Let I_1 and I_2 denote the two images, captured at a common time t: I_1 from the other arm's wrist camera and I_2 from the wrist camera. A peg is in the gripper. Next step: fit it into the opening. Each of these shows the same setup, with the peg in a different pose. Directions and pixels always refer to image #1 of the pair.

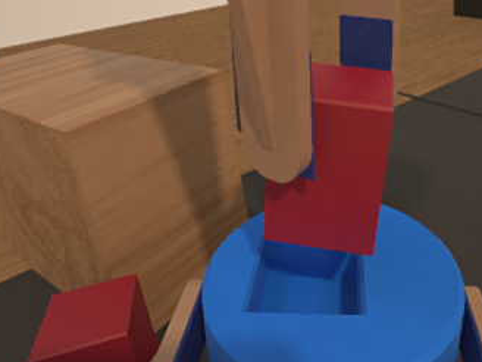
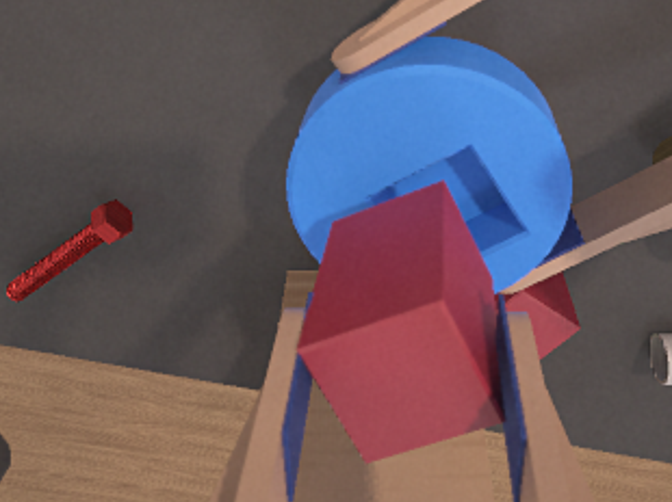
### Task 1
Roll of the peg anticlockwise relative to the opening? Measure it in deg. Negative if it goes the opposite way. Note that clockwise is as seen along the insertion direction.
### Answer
-7
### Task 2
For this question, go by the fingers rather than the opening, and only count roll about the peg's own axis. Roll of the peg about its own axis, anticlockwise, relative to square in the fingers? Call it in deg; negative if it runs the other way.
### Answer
26

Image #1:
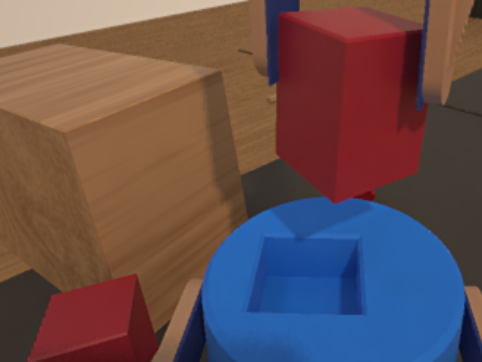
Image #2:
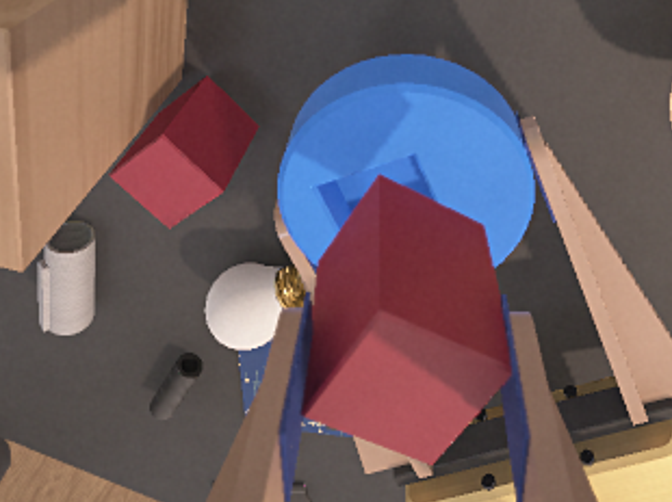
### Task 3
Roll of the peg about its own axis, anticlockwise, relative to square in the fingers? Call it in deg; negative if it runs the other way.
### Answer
-31
